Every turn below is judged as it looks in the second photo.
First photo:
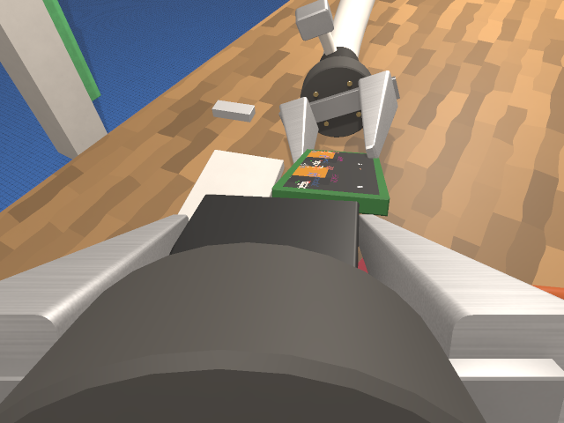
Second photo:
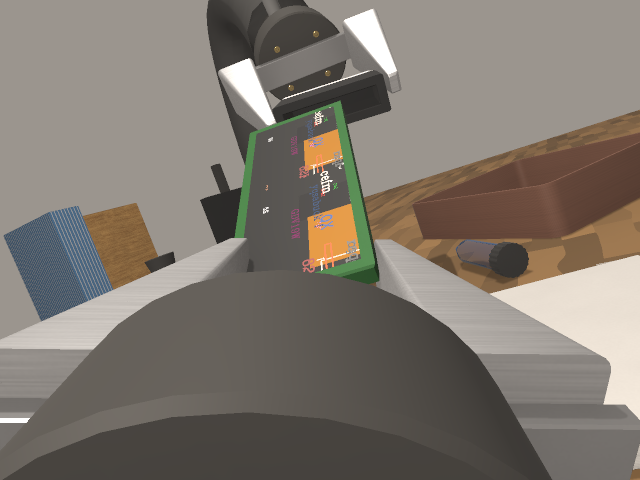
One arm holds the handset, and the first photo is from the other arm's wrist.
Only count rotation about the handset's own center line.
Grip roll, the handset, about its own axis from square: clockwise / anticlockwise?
Anticlockwise
